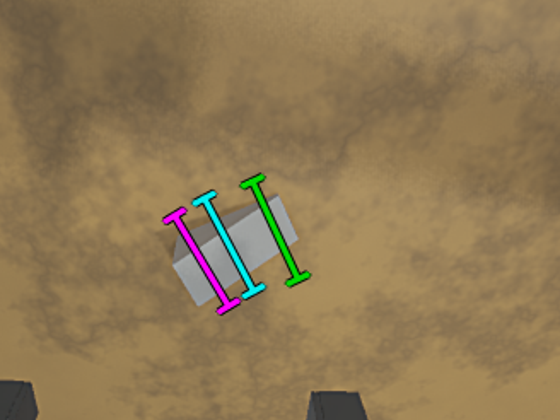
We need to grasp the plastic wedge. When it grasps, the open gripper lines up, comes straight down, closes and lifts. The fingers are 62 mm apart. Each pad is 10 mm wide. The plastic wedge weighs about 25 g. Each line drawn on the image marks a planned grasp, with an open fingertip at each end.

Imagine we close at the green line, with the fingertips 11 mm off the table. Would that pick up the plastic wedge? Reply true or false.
false
